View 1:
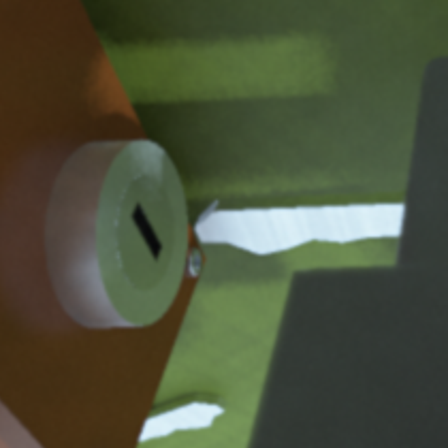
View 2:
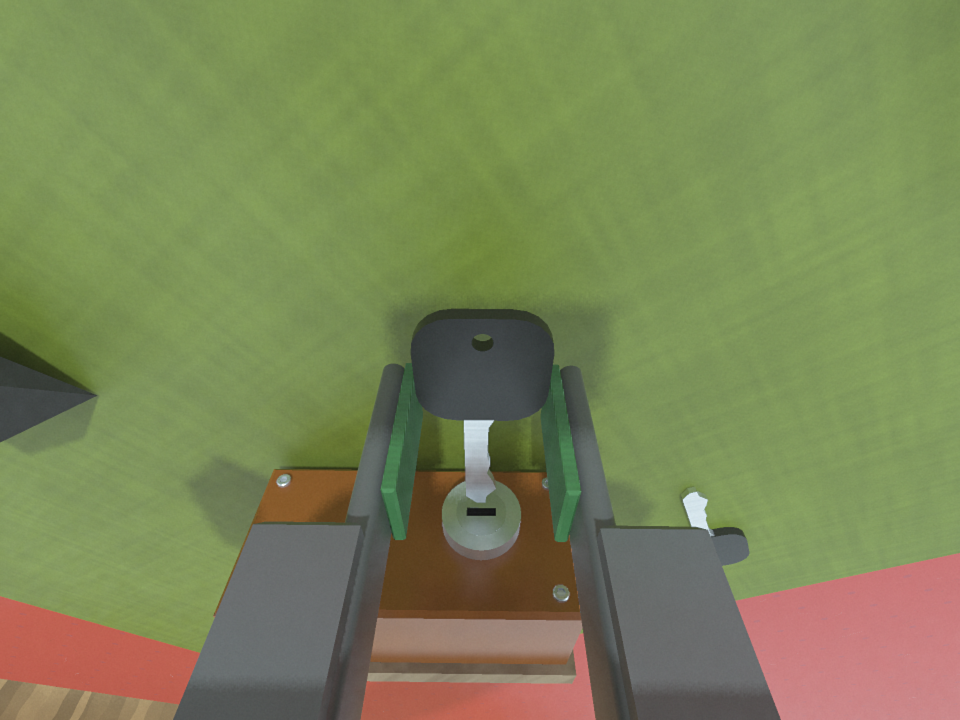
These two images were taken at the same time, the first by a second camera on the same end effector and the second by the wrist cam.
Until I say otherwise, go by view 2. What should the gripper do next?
It's lined up and straight, so push it straight in.
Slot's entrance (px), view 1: (146, 232)
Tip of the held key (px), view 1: (200, 228)
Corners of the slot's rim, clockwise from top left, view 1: (137, 200), (162, 246), (155, 262), (130, 216)
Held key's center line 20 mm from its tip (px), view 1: (371, 222)
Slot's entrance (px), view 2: (481, 511)
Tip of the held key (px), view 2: (480, 498)
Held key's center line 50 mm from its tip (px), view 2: (482, 353)
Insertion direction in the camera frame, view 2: [-0.01, 0.74, 0.67]
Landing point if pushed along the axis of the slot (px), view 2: (480, 511)
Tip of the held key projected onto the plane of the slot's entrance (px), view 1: (146, 231)
